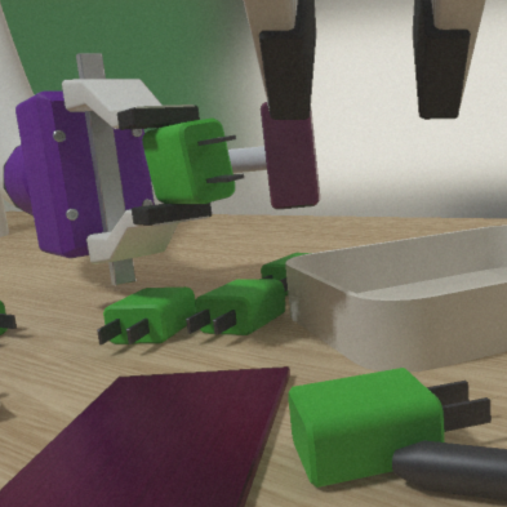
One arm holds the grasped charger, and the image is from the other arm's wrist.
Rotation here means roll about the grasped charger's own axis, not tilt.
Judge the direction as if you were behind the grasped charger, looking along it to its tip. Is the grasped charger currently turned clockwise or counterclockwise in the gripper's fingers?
clockwise
